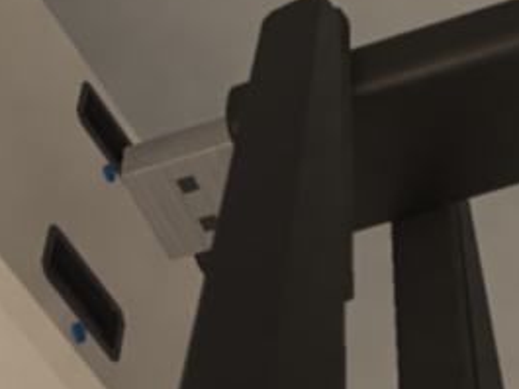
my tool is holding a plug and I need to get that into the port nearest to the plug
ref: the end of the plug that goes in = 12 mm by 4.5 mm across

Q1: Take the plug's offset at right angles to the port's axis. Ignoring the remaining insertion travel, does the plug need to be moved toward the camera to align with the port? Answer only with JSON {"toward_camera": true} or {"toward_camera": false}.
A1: {"toward_camera": true}
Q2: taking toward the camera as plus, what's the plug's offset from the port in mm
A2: -3 mm
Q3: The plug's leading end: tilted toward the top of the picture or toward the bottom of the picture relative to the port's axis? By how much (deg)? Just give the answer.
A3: up, 4°
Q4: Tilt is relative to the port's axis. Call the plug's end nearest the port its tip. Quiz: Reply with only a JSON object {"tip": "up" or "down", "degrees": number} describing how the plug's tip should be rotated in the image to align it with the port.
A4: {"tip": "down", "degrees": 4}
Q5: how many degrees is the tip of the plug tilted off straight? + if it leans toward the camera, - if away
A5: +3°
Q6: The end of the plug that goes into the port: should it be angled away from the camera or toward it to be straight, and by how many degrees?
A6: Away from the camera, 3°
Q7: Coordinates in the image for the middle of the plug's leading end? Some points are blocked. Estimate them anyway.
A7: (147, 204)
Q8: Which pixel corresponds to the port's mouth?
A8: (84, 293)
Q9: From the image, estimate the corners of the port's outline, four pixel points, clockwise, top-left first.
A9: (55, 233), (119, 316), (113, 353), (47, 268)
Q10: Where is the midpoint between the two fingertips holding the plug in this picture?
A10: (369, 102)
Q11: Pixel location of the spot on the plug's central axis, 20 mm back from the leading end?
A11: (336, 147)
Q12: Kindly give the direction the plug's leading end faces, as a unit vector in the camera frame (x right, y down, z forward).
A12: [-0.94, 0.31, 0.14]
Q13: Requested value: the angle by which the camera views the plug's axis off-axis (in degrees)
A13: 70°
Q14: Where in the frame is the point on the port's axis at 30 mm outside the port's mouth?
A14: (363, 188)
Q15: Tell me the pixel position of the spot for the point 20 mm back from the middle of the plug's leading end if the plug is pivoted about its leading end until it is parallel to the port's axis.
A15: (329, 134)
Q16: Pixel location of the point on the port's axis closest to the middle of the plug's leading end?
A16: (155, 266)
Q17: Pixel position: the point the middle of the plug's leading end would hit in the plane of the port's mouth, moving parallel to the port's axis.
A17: (77, 231)
